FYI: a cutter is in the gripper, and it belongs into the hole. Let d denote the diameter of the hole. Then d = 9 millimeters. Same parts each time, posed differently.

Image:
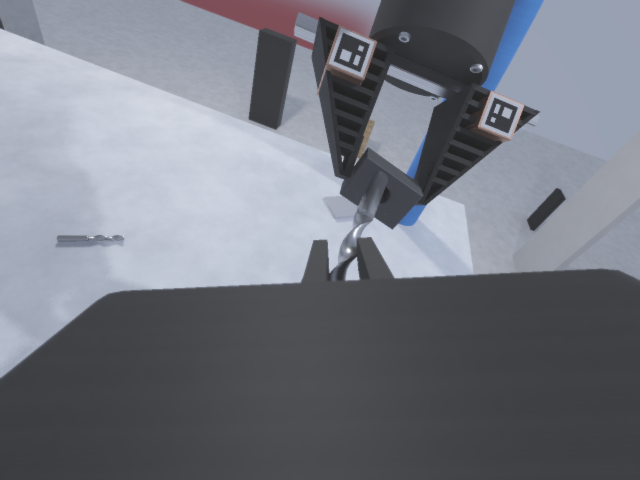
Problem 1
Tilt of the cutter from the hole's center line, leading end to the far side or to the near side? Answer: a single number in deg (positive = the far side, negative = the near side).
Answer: -12

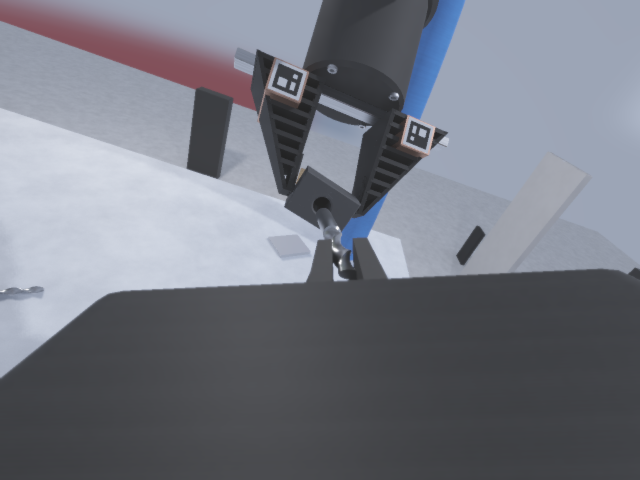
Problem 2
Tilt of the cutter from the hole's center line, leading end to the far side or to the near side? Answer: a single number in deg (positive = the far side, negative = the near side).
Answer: 0

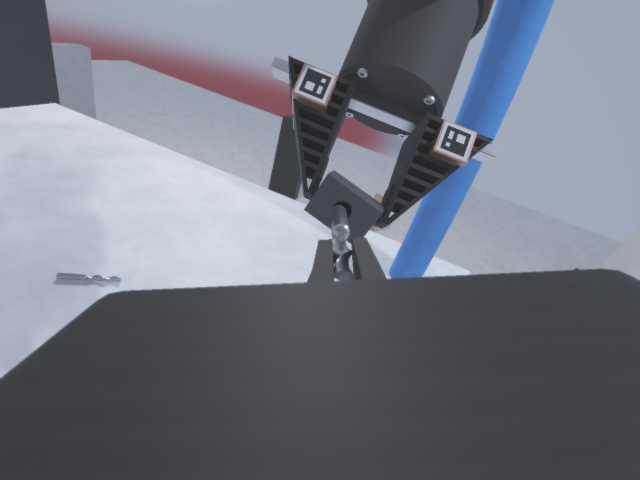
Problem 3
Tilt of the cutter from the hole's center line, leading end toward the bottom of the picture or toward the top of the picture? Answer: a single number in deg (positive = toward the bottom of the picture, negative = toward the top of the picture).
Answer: -5
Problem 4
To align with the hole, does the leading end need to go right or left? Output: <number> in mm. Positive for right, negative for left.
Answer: 1.4

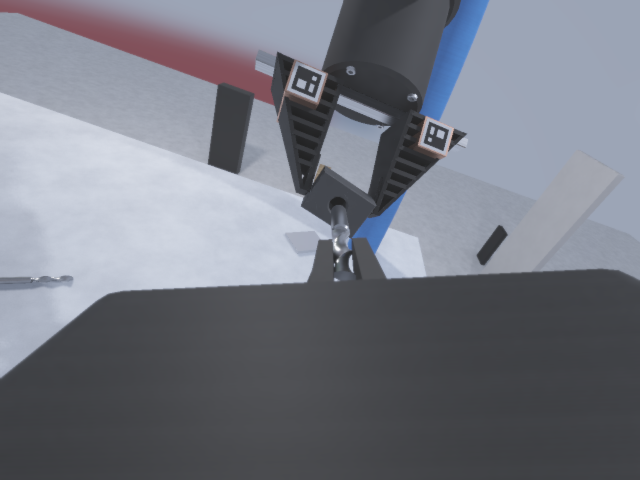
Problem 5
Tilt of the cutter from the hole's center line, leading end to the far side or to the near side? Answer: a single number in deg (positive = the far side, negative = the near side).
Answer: 0
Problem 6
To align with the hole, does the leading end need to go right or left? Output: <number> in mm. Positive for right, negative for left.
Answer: 0.0

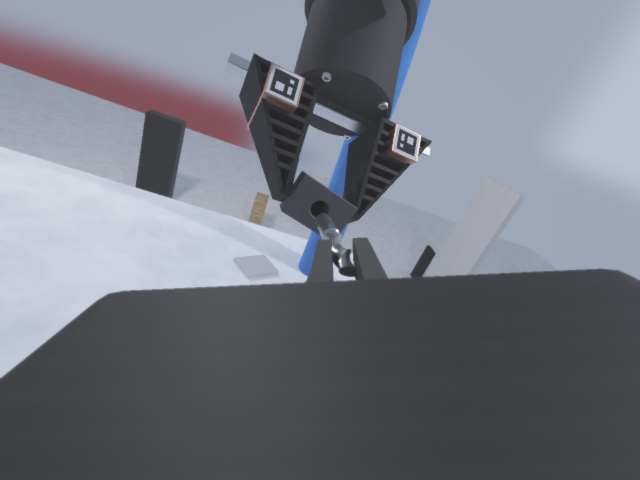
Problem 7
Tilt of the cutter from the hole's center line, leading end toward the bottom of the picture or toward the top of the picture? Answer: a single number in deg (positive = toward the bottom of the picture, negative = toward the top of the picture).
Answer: 0
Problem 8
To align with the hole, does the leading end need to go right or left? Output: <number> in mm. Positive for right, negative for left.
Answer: -0.2

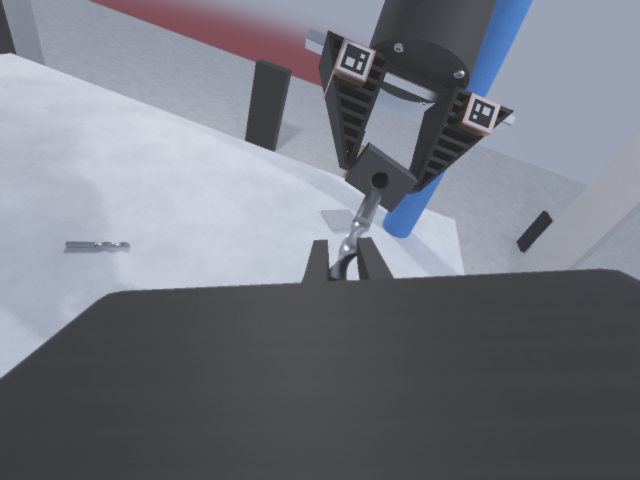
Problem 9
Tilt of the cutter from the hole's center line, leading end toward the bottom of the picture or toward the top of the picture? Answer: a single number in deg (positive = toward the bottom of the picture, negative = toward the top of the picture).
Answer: -6
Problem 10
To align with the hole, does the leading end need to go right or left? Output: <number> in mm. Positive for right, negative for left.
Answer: 4.0
